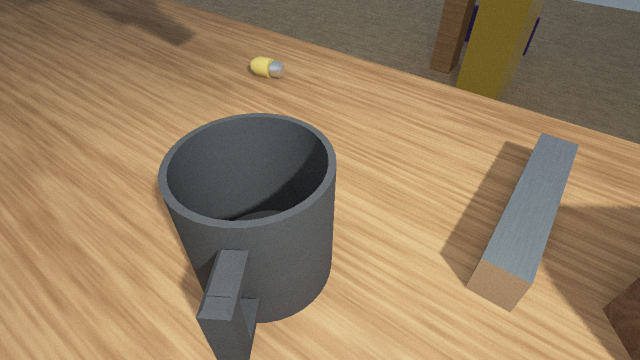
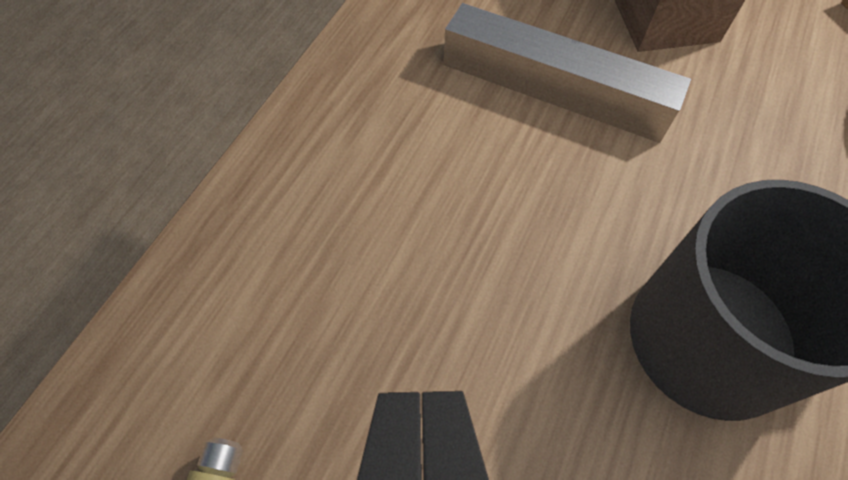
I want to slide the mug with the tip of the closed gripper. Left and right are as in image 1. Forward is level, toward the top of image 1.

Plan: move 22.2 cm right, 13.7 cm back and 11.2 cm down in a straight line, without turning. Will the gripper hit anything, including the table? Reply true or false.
true
